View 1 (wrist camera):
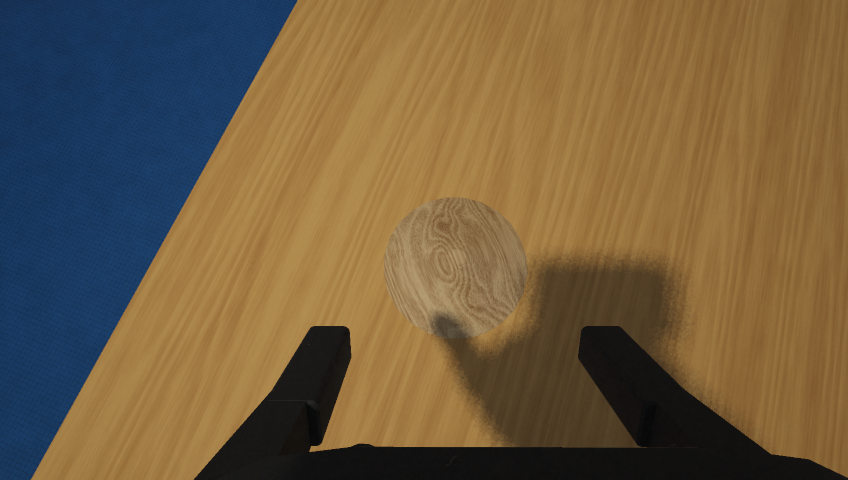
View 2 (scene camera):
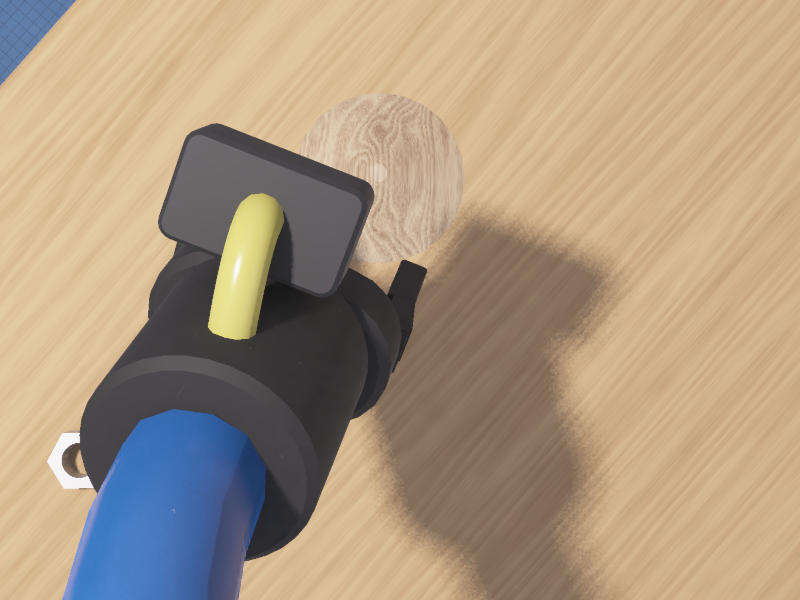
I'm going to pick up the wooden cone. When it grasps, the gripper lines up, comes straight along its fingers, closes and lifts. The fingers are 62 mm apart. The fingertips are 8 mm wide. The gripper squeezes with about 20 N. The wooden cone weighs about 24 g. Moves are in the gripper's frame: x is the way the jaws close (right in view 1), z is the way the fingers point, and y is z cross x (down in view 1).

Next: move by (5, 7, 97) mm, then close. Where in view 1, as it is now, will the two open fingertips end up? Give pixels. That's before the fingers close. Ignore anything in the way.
(398, 256) and (514, 256)

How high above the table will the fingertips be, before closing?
12 mm

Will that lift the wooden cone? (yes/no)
no

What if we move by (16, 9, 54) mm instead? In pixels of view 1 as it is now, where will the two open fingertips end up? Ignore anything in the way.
(415, 292) and (562, 292)

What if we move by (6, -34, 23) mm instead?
(378, 206) and (579, 205)

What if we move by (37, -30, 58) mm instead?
(466, 200) and (620, 199)

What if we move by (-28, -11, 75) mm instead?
(321, 234) and (455, 233)
